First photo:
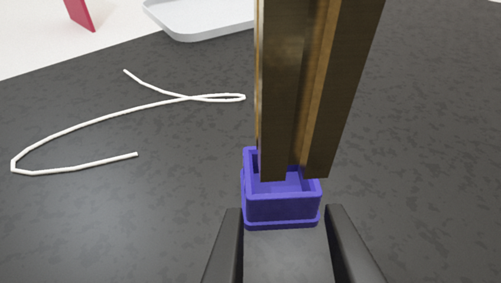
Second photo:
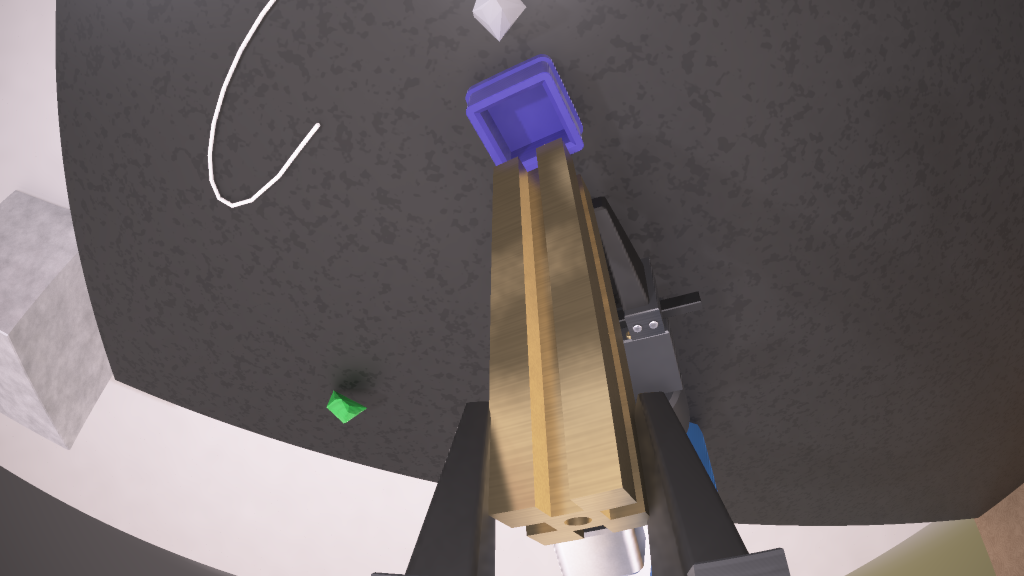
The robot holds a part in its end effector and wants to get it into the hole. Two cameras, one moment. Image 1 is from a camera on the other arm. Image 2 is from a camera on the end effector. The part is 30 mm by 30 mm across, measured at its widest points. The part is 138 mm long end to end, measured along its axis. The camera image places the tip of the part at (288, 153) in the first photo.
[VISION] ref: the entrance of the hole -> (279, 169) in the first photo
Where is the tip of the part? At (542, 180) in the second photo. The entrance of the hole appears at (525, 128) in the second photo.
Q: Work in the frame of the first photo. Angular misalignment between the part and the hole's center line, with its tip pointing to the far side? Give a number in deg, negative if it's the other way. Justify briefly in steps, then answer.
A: If it were straight, the part would be seen about 46° from end-on
It's seen about 40° from end-on
Its rear end leans 46 - 40 = 6° to the near side, so its tip points to the far side
Final answer: 6
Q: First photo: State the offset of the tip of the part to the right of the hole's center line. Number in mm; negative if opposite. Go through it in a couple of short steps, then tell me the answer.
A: Tip at (288, 153), hole at (279, 169)
Gap along the axis ≈ 26.4 mm
Pushed straight in, it lands at (284, 188)
Its miss has a component of 6.7 px right
Scale that way ≈ 1.82 px/mm
Offset = 6.7 / 1.82 = 3.7 mm
Final answer: 3.7
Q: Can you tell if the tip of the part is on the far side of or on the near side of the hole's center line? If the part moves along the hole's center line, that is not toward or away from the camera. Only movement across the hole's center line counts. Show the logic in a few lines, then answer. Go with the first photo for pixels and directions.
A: The first photo: tip at (288, 153), hole at (279, 169)
The second photo: tip at (542, 180), hole at (525, 128)
Let g be the gap along the axis, d the offset away from the first photo's camera, and s the offset to the right in the first photo
s ≈ 3.7 mm
In the first photo it looks 7.6 mm out along the axis: 0.68 g + 0.74 d - 0.01 s = 7.6
In the second photo it looks 21.5 mm out along the axis: 0.36 g - 0.92 d - 0.18 s = 21.5
Solving: g = 26.3 mm, d = -13.8 mm
Final answer: near side
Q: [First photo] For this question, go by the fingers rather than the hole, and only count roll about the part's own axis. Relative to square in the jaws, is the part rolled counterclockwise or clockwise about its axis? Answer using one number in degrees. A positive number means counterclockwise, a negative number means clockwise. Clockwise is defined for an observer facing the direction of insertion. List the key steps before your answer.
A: Across its tip, its midline runs from (257, 156) to (319, 151)
Square in the fingers, that would run from (258, 146) to (320, 161)
So it's rolled about 23° counterclockwise
Final answer: 23
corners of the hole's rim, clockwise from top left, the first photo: (251, 151), (301, 149), (311, 188), (255, 191)
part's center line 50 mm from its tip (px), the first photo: (301, 61)
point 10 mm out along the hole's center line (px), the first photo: (281, 156)
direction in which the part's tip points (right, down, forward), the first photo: [0.01, 0.67, 0.75]
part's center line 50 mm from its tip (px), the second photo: (552, 261)
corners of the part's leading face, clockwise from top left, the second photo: (493, 167), (561, 137), (589, 193), (526, 219)
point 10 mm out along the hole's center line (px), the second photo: (526, 137)
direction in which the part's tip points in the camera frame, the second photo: [-0.02, -0.71, 0.71]
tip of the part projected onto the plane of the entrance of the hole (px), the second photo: (540, 154)
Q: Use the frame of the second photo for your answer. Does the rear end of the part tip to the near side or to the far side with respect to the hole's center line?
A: far side
